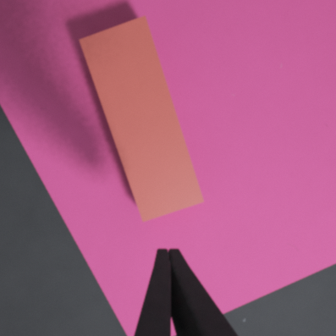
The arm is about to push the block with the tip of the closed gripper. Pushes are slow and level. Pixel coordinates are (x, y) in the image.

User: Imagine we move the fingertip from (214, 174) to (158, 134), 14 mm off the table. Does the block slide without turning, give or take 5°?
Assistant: No.
